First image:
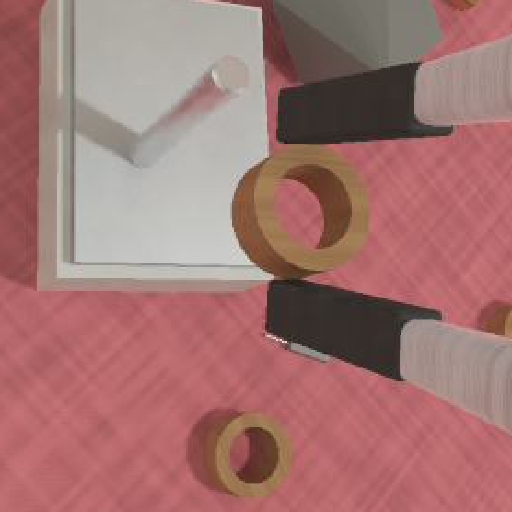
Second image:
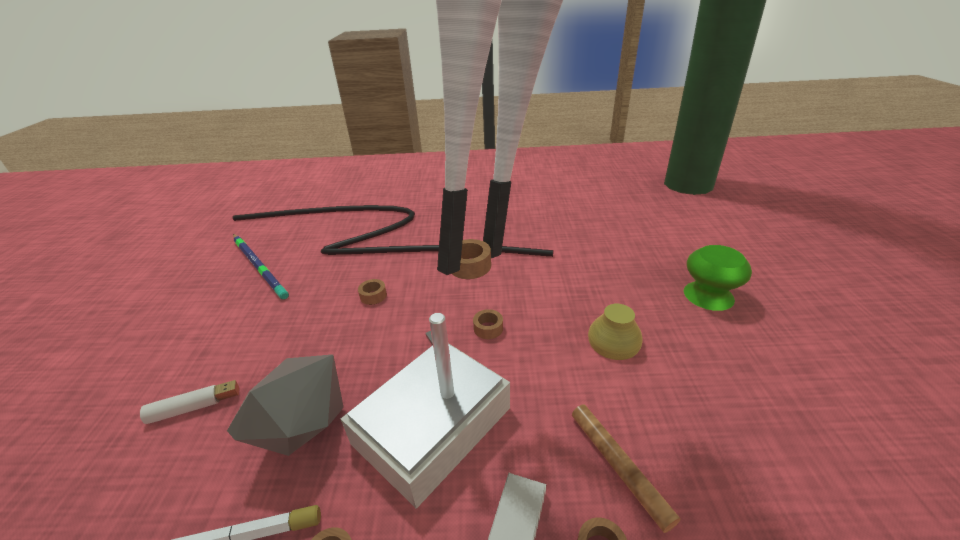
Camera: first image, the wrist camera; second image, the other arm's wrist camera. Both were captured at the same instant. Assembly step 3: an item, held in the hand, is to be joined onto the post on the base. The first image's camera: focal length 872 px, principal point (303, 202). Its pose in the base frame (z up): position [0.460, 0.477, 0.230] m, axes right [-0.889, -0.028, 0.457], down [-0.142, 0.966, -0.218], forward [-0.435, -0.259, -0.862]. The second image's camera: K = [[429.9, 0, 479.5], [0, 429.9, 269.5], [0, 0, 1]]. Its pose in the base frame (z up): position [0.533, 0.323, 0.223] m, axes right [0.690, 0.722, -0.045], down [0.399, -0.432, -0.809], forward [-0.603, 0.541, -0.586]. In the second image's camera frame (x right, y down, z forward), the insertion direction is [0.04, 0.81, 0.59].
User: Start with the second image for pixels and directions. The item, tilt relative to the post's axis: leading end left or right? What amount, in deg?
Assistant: right, 1°
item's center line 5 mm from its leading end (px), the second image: (469, 258)
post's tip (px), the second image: (436, 317)
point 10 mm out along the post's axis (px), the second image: (434, 301)
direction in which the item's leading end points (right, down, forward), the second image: [0.06, 0.81, 0.59]
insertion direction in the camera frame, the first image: [-0.46, 0.22, 0.86]
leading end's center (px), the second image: (470, 266)
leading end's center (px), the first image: (287, 218)
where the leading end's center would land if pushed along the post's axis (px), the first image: (263, 229)
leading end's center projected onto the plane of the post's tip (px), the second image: (471, 282)
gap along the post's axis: 1.04 cm
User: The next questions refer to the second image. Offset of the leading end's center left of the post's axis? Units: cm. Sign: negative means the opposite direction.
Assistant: -1.88
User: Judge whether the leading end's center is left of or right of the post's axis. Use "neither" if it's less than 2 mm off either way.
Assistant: right
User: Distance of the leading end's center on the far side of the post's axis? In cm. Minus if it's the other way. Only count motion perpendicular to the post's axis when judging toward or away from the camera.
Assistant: 2.41
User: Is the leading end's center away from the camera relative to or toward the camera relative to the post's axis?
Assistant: away
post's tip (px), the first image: (232, 73)
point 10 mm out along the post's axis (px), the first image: (253, 54)
